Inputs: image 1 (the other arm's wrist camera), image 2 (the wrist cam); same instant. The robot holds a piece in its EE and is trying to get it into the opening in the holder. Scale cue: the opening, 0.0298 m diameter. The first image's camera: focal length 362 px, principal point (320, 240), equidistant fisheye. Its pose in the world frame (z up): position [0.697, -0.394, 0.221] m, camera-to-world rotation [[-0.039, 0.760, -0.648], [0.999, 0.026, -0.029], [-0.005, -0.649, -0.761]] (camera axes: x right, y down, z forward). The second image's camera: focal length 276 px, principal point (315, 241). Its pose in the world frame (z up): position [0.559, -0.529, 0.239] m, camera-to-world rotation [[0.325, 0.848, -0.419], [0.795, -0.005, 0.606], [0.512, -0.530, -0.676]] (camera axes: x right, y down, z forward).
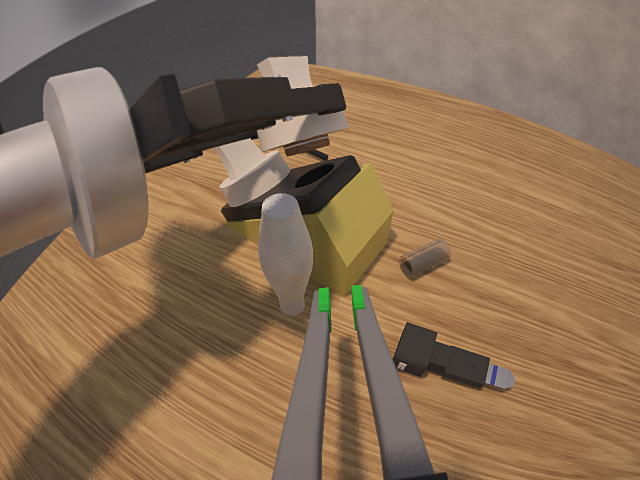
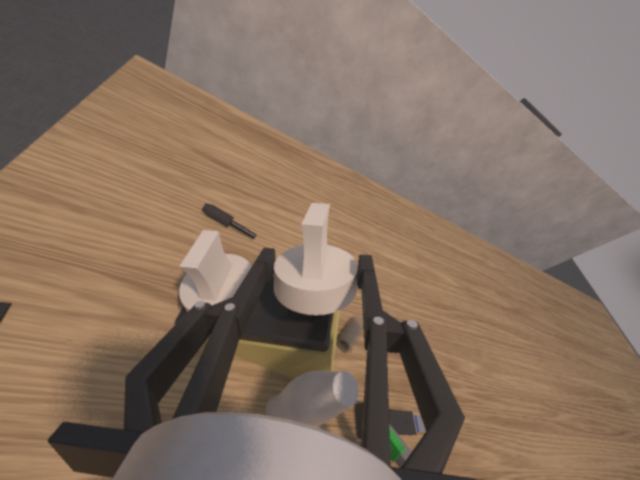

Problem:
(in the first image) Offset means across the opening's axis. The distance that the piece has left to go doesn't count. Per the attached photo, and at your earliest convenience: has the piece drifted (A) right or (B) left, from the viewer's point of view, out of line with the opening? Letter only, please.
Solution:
A
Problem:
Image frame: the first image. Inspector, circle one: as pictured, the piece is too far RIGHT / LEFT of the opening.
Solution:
Right
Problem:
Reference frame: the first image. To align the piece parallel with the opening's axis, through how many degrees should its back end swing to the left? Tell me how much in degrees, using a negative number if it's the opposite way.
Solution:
+13
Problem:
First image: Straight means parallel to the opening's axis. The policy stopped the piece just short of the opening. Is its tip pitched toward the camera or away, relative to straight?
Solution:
Its tip is pitched toward the camera.
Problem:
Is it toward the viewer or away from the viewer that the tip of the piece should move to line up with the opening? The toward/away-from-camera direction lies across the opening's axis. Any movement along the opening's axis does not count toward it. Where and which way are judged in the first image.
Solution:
Away
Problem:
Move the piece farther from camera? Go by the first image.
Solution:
Yes
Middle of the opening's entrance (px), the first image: (313, 174)
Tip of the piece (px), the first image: (308, 150)
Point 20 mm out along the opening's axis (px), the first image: (299, 149)
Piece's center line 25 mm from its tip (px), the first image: (298, 113)
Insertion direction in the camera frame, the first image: [0.46, 0.79, 0.41]
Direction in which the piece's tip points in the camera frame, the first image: [0.26, 0.93, 0.25]
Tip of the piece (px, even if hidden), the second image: (315, 293)
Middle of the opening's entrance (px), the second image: (306, 304)
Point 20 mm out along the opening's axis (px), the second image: (304, 289)
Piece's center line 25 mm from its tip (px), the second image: (315, 264)
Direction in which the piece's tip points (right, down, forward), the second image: [-0.01, 0.87, 0.49]
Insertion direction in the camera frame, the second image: [0.05, 0.70, 0.71]
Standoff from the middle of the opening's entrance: 18 mm
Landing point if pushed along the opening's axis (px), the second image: (316, 306)
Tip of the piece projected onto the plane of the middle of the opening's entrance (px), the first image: (321, 173)
